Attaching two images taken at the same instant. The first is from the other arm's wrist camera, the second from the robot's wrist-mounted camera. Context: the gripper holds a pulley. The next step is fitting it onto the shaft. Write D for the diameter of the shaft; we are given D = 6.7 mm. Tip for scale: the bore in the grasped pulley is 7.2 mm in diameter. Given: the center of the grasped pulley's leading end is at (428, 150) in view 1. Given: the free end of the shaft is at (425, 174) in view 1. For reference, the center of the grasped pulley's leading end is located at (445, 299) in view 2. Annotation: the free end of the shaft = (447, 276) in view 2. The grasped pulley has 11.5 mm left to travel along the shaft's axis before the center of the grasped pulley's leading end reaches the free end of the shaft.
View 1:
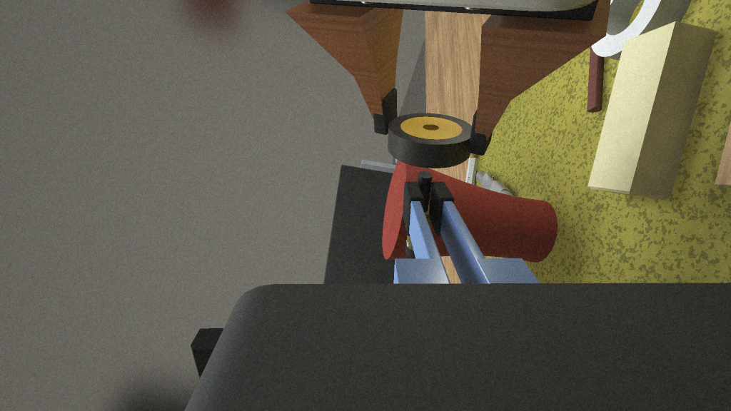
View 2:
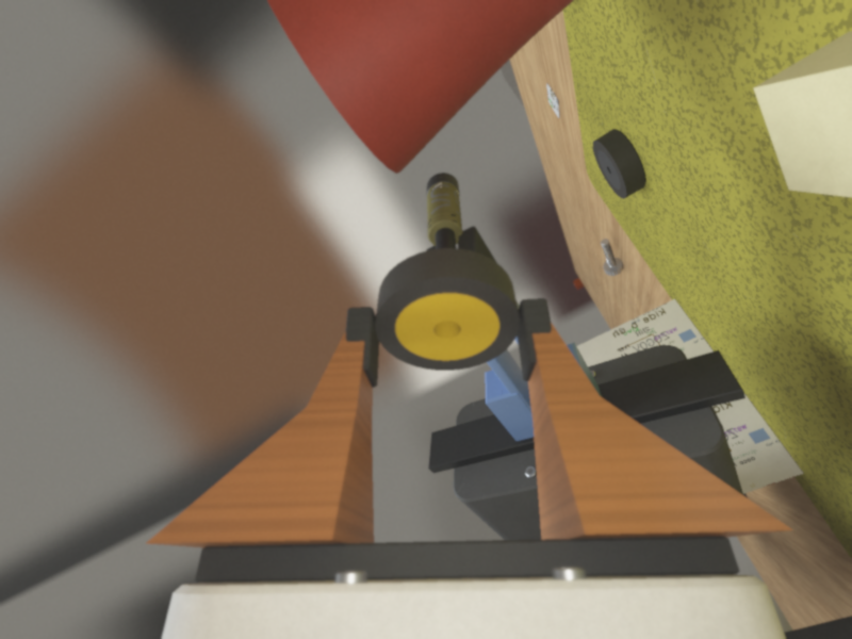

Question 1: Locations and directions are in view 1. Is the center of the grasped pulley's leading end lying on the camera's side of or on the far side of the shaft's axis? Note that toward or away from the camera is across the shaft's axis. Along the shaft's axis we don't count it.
far side

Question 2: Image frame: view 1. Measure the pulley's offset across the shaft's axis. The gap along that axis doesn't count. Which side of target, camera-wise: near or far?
Far.

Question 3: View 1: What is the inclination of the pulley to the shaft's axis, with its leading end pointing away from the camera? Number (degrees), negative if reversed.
-1

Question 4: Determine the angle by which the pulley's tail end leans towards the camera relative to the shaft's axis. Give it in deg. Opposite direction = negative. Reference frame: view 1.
-1

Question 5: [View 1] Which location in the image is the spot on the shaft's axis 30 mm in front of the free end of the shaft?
(432, 113)

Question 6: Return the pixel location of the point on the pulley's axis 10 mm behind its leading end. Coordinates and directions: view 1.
(430, 129)

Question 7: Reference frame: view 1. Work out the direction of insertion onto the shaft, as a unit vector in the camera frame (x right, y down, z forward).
[-0.01, 0.83, 0.56]

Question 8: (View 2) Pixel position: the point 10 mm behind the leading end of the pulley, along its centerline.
(447, 326)

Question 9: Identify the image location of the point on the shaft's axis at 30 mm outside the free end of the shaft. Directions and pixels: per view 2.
(451, 358)

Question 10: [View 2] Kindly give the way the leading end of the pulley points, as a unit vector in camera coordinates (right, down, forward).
[0.00, -0.75, 0.66]

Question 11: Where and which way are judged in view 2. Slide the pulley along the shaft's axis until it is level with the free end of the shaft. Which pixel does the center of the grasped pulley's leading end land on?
(444, 271)

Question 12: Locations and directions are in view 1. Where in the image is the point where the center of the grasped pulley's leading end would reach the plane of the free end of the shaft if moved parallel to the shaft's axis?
(425, 172)
